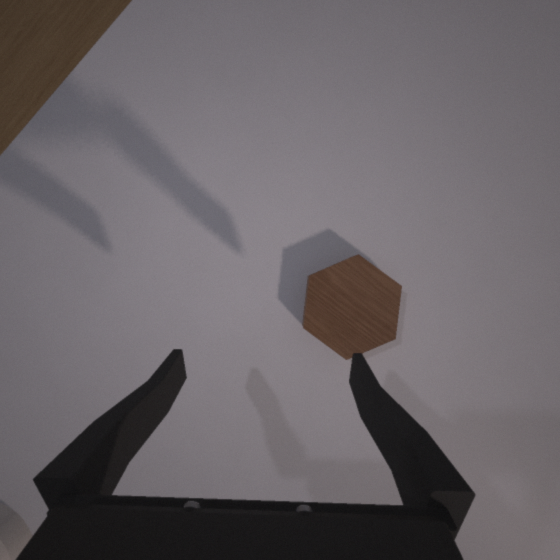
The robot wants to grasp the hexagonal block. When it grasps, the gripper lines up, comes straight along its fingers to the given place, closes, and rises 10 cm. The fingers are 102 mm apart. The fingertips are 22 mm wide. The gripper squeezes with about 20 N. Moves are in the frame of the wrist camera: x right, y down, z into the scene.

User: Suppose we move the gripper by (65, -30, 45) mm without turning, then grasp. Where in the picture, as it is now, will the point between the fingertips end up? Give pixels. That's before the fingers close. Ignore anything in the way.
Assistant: (351, 308)

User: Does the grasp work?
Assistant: Yes.
